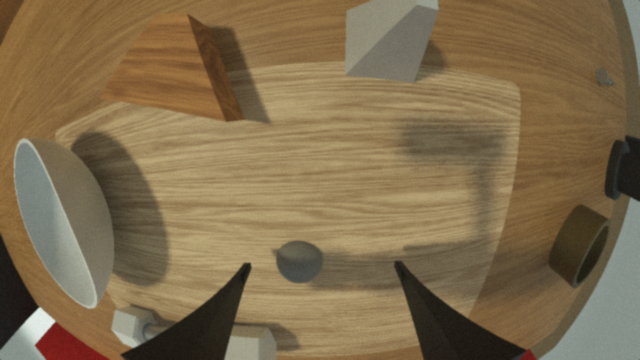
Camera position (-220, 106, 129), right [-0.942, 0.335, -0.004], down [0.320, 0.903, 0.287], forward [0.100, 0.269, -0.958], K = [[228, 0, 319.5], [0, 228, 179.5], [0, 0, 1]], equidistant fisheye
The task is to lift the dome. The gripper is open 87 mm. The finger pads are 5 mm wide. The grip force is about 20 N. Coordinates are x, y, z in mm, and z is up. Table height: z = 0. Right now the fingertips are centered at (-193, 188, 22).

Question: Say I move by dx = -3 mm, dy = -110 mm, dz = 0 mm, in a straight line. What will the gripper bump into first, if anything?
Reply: The trapezoidal block

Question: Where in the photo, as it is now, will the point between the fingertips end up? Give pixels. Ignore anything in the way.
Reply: (251, 77)

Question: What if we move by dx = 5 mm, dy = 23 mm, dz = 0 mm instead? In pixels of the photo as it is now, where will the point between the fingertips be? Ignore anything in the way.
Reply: (328, 294)

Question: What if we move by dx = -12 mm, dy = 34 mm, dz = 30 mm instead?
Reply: (363, 332)

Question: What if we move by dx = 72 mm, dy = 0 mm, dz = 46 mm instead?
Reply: (198, 339)

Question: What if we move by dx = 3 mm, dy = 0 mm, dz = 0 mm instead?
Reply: (317, 268)
